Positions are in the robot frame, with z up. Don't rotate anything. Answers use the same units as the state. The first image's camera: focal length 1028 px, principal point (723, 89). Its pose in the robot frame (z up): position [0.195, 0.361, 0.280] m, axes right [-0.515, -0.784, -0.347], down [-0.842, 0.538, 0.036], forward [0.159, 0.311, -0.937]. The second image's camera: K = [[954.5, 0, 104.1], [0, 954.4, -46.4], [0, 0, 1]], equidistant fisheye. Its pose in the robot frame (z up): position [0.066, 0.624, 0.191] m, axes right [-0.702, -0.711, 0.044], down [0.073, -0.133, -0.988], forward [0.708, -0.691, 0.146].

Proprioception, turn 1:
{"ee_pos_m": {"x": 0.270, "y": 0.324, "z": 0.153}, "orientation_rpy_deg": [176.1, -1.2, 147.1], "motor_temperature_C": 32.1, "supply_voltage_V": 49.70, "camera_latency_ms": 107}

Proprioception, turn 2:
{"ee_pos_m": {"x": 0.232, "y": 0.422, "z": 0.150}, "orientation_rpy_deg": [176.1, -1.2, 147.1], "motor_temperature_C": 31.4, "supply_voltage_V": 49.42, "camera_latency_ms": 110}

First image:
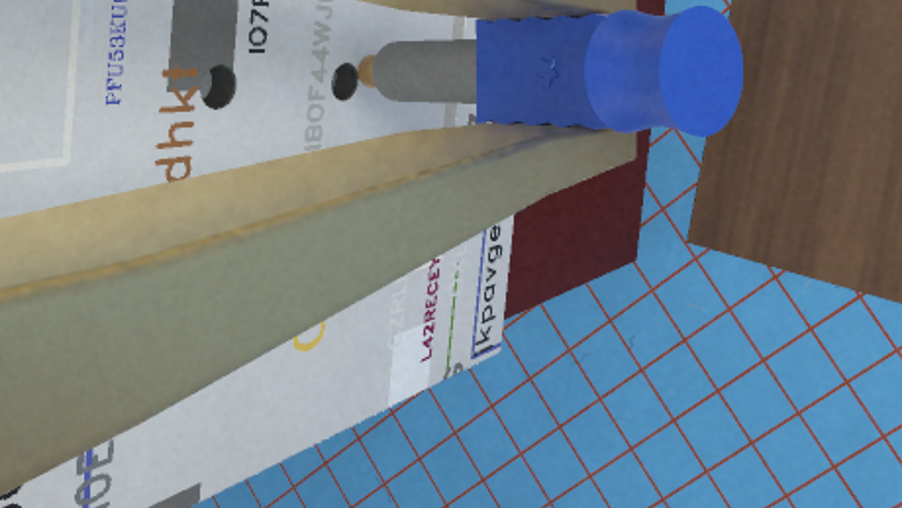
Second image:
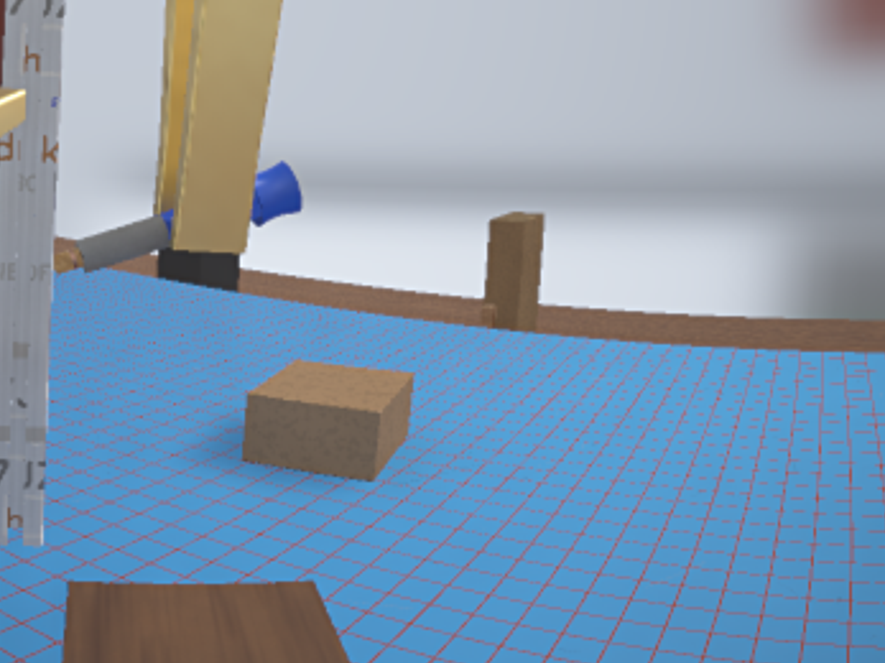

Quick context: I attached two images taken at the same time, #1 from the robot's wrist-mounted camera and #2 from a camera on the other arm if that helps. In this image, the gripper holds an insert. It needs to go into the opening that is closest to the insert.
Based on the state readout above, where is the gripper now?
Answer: {"x": 0.232, "y": 0.422, "z": 0.150}
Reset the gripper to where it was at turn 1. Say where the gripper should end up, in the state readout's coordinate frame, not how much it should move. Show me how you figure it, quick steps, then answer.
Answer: Now at {"x": 0.232, "y": 0.422, "z": 0.150}
Move by {"x": 0.038, "y": -0.098, "z": 0.003}
x: 0.232 + 0.038 = 0.270
y: 0.422 - 0.098 = 0.324
z: 0.150 + 0.003 = 0.153
So: {"x": 0.270, "y": 0.324, "z": 0.153}
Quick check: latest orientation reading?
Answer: [176.1, -1.2, 147.1]
